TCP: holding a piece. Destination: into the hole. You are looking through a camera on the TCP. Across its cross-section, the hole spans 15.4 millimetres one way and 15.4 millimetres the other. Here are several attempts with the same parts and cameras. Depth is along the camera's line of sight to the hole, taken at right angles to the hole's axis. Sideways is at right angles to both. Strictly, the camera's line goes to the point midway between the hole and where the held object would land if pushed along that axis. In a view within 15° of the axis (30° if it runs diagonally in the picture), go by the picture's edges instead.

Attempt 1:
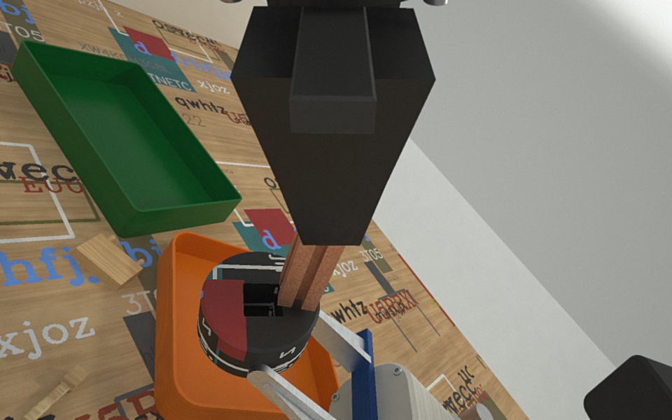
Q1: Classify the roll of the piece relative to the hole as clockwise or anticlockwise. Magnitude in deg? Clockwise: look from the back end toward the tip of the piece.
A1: clockwise, 10°
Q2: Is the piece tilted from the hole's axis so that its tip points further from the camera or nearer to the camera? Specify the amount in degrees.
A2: 0°
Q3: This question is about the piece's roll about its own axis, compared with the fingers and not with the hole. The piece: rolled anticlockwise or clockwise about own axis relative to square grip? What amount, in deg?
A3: 0°
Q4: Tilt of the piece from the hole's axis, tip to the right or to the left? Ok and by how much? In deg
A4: left, 1°

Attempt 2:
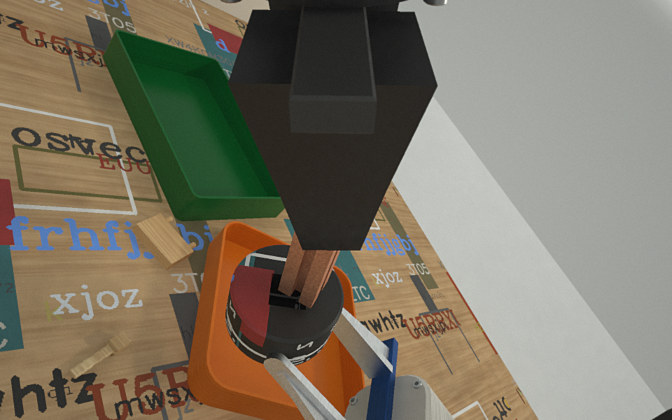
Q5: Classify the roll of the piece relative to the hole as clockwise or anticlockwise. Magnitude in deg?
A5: clockwise, 25°
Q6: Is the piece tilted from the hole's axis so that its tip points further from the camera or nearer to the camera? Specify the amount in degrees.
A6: further, 2°
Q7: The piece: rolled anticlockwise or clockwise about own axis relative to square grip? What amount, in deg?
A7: clockwise, 25°
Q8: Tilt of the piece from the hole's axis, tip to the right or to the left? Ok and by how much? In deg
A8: right, 1°

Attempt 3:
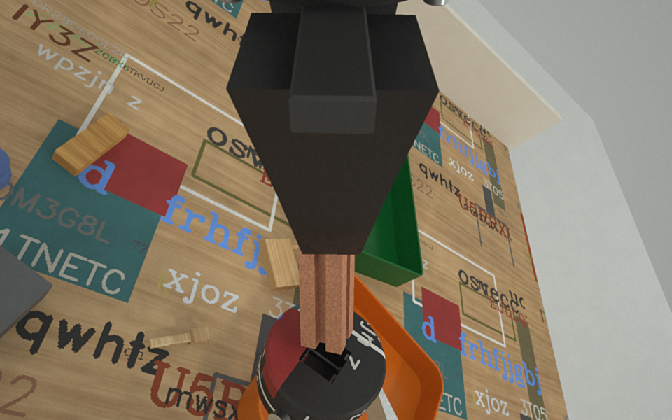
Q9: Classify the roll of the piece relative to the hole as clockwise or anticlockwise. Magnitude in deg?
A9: anticlockwise, 9°
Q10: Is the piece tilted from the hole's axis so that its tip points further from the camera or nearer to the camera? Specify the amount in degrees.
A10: nearer, 18°
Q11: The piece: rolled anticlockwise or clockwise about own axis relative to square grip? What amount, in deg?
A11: clockwise, 18°
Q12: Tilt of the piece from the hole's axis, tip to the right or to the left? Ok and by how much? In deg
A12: right, 24°

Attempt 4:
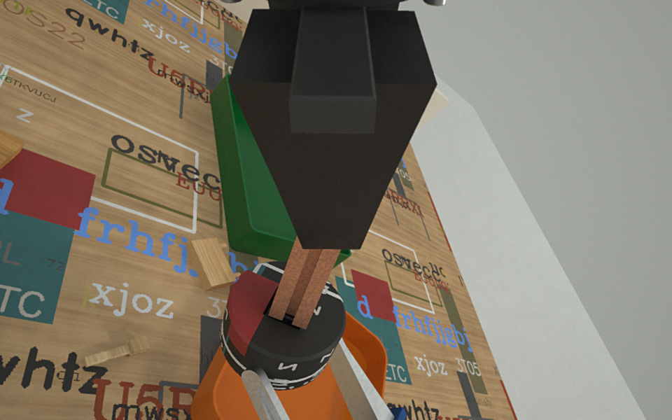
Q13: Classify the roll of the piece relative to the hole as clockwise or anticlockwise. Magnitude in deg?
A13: anticlockwise, 4°
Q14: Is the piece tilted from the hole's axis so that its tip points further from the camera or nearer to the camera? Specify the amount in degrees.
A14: nearer, 6°
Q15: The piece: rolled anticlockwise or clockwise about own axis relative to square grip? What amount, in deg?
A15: clockwise, 13°
